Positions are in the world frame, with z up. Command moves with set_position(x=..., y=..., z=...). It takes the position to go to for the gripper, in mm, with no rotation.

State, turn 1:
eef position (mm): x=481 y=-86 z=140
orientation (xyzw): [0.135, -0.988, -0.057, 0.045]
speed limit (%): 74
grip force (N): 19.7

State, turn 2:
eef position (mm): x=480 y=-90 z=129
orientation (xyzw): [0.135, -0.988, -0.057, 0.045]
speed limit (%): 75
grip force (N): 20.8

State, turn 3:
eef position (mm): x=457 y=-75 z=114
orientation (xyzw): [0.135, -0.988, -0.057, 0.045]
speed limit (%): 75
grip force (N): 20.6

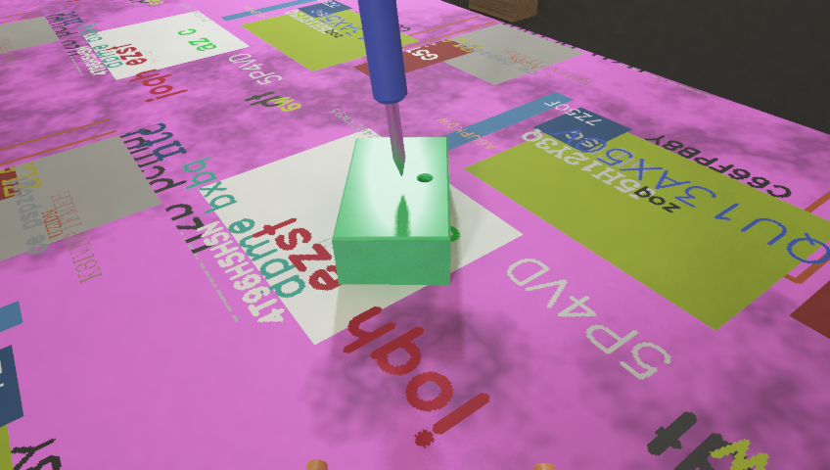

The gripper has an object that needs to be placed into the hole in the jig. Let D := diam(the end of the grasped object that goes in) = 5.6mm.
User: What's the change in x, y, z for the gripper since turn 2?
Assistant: x=-23 y=15 z=-15

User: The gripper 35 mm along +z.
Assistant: set_position(x=457, y=-75, z=149)

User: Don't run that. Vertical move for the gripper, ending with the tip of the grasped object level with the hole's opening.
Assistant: set_position(x=457, y=-75, z=109)
